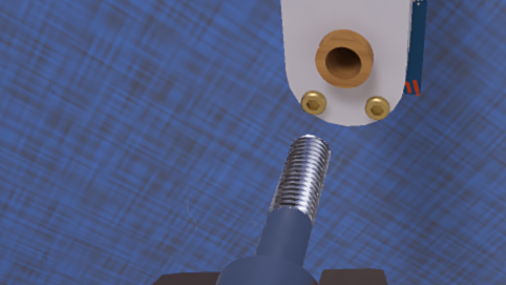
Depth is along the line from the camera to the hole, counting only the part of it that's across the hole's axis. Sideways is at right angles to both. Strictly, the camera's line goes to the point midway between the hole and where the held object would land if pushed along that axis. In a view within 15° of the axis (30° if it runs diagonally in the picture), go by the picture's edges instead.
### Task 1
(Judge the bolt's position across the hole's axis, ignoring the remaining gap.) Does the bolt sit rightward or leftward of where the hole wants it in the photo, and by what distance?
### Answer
Leftward, 0.8 mm

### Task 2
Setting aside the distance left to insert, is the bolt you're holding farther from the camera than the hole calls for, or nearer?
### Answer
Nearer

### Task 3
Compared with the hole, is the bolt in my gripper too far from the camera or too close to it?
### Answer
It's too close to the camera.

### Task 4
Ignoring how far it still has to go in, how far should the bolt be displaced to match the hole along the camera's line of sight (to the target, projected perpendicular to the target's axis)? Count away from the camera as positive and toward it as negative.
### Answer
+2.8 mm

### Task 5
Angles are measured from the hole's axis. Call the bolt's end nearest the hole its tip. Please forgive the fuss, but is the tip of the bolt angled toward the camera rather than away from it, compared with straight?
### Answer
Yes
